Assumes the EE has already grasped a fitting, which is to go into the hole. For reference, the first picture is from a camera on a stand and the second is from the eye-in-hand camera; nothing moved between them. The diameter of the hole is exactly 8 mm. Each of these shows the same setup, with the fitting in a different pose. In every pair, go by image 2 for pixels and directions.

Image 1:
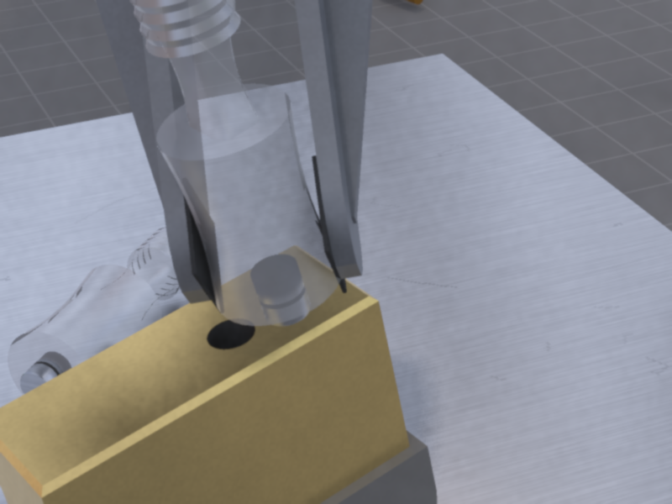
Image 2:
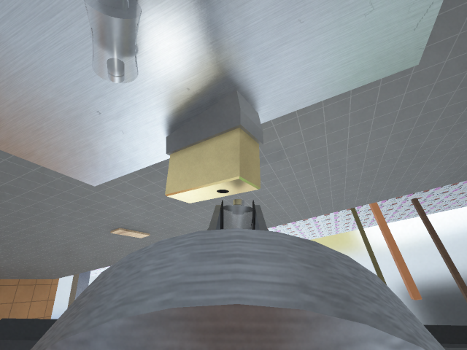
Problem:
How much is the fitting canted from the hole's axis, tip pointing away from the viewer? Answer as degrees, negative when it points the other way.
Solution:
0
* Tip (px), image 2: (238, 200)

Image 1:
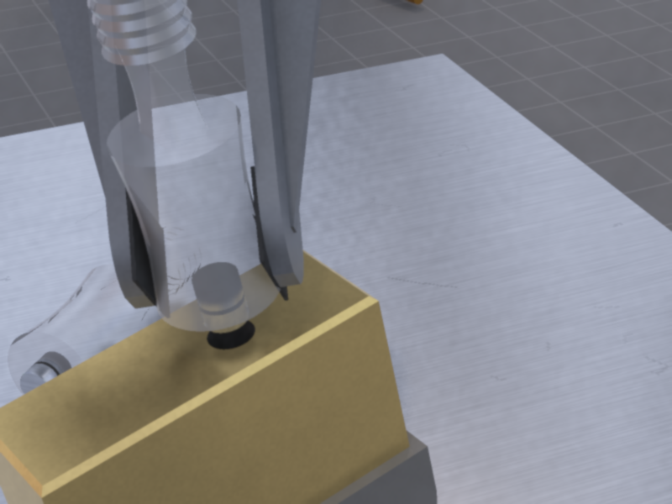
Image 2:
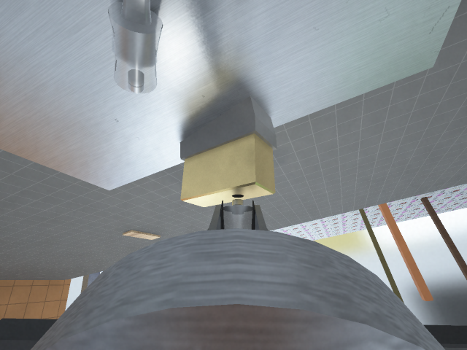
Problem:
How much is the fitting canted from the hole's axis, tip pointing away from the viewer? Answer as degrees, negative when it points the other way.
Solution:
0
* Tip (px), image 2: (237, 200)
